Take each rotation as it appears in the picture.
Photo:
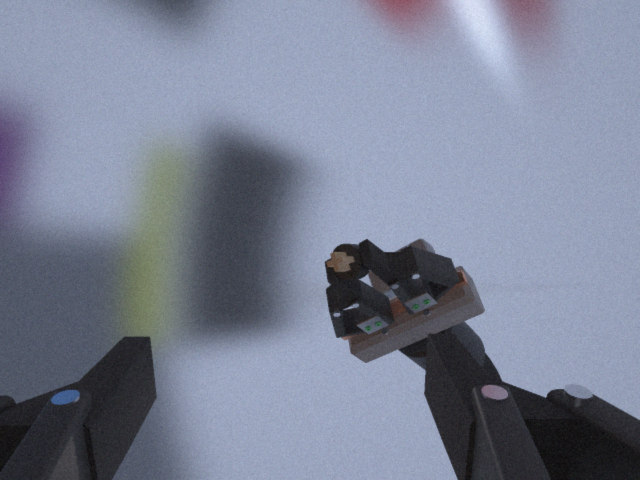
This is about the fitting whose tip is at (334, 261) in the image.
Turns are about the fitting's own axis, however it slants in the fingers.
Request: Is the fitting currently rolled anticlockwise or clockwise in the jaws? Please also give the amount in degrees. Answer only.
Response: 9 deg clockwise
